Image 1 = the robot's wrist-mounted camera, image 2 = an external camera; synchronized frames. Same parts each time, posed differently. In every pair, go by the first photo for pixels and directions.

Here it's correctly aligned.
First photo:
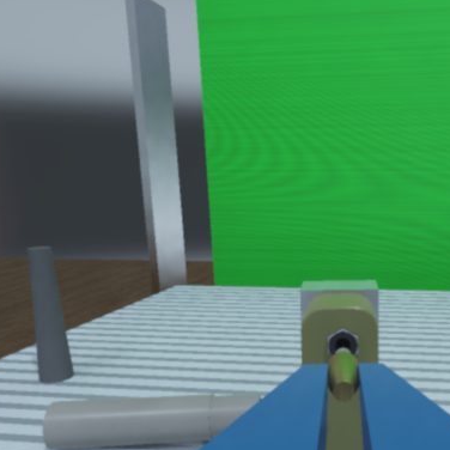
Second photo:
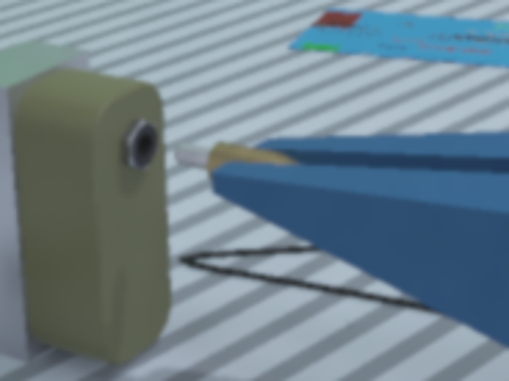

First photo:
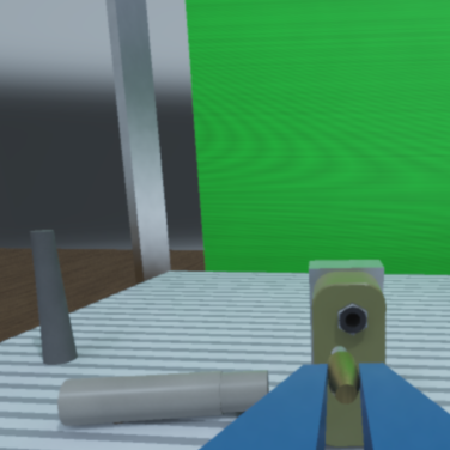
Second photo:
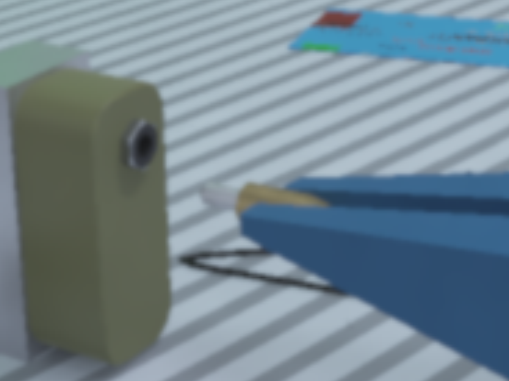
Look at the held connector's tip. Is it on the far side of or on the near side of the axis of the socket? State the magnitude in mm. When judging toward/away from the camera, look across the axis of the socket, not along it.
far side, 4.9 mm
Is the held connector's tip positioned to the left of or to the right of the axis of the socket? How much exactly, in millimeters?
left, 6.7 mm
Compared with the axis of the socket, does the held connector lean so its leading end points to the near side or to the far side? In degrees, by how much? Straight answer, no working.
near side, 1.6 degrees
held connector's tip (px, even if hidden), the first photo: (339,352)
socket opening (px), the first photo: (352,320)
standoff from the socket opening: 21.2 mm

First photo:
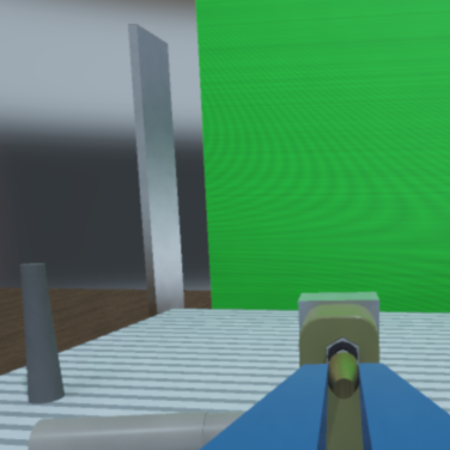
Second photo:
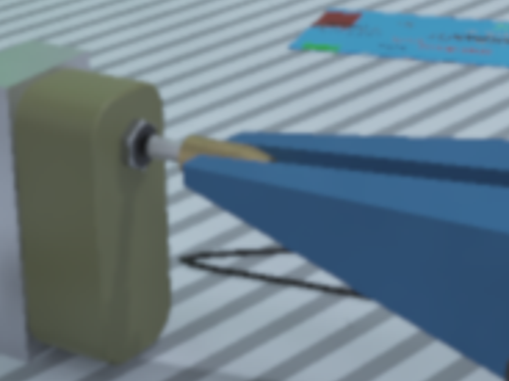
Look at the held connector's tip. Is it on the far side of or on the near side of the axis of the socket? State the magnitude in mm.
near side, 0.3 mm
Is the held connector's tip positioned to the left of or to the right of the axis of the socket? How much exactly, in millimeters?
0.0 mm
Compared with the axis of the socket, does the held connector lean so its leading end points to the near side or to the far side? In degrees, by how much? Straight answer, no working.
0.0 degrees
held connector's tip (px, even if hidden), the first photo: (342,357)
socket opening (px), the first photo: (342,356)
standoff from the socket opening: 2.0 mm
